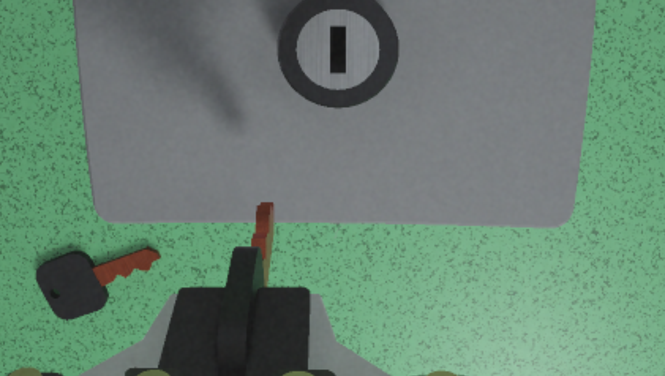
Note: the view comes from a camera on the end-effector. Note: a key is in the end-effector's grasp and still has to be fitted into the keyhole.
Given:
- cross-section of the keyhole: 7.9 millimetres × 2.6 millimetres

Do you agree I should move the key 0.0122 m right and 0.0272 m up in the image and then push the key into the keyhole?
Not yet. Swing the key's rear end 12° up in the image, pivoting on its tip. Then make that move, and push it straight in.
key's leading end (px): [267, 207]
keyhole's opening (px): [337, 49]
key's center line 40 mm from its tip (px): [244, 371]
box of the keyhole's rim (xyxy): [329, 25, 346, 73]
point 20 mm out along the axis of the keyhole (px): [335, 66]
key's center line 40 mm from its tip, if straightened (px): [231, 320]
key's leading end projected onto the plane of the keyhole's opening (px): [268, 204]
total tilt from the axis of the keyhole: 12°
